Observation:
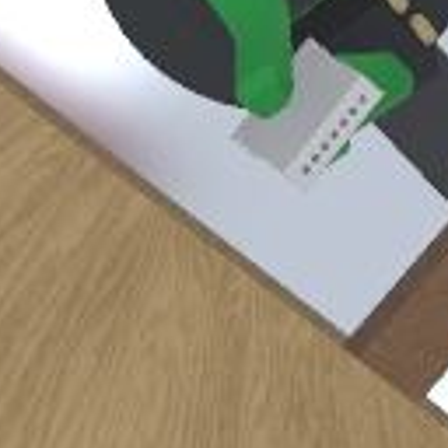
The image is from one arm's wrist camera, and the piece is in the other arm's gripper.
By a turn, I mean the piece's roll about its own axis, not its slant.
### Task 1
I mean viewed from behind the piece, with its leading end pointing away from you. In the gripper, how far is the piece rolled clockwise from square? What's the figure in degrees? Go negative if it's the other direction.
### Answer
5.5

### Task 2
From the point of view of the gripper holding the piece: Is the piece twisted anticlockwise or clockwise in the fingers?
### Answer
Clockwise
